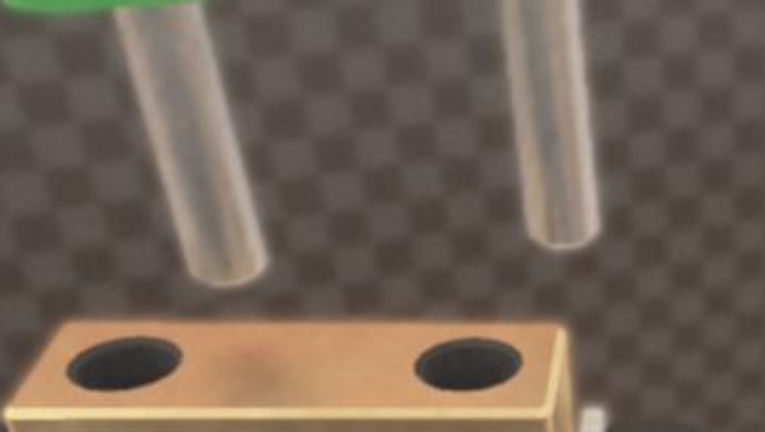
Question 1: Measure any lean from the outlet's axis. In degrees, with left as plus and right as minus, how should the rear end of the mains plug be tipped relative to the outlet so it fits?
-1.5°

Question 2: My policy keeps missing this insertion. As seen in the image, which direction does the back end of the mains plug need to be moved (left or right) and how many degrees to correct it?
Right, 1.5 degrees

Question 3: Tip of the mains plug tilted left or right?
Right

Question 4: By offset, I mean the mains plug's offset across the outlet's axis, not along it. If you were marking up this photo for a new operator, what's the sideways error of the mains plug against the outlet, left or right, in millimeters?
Right, 7 mm

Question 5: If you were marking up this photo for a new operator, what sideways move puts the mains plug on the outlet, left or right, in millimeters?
Left, 7 mm

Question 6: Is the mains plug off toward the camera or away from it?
away

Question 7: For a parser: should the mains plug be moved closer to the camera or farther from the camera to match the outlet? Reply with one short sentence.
It should be moved closer to the camera.

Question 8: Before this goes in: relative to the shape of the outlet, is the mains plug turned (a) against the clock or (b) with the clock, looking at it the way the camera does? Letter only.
a

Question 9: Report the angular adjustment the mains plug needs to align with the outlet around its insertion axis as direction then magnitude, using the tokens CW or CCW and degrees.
CW 12.2

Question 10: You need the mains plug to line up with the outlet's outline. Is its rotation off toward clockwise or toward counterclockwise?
It's off toward counterclockwise.

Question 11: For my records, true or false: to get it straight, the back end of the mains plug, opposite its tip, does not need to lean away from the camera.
False
